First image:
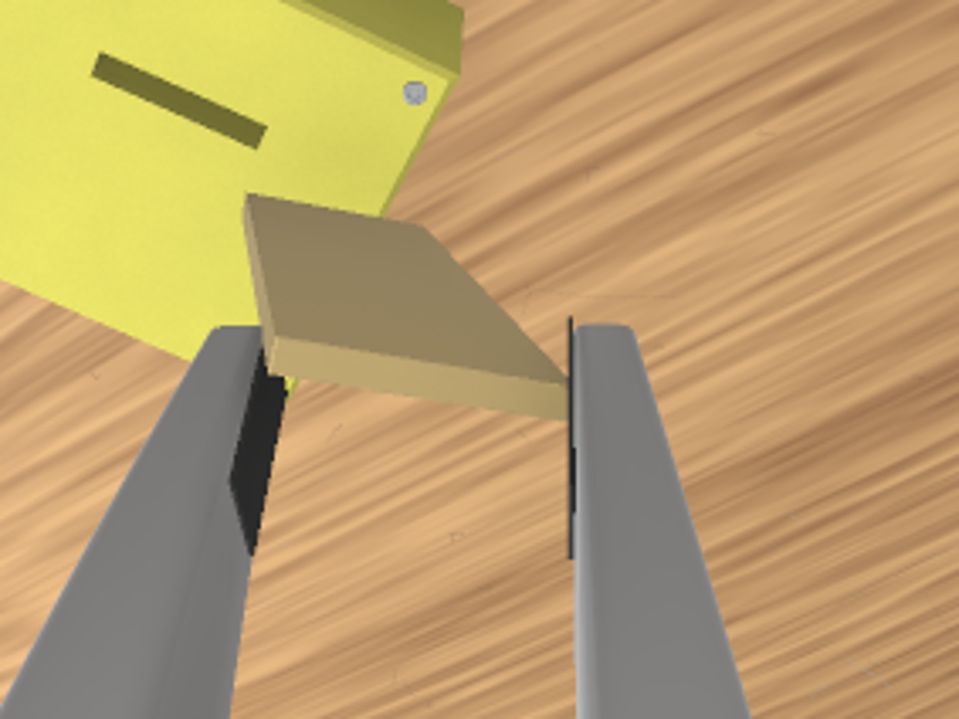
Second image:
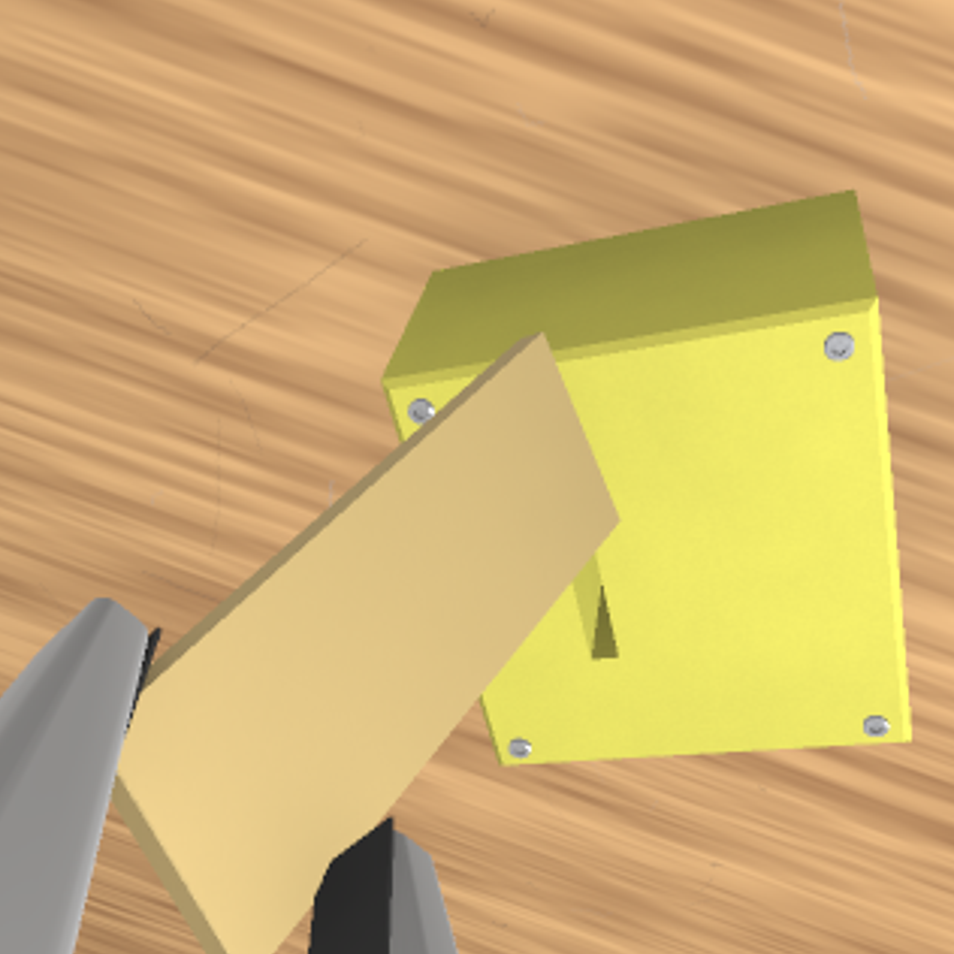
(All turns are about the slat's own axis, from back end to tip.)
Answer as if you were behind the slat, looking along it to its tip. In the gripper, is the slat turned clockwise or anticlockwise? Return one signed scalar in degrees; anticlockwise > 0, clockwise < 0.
-14

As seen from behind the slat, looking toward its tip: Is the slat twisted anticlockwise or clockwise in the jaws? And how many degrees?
clockwise, 14°

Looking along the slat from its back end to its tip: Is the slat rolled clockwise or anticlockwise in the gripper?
clockwise

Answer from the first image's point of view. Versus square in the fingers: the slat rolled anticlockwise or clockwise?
clockwise
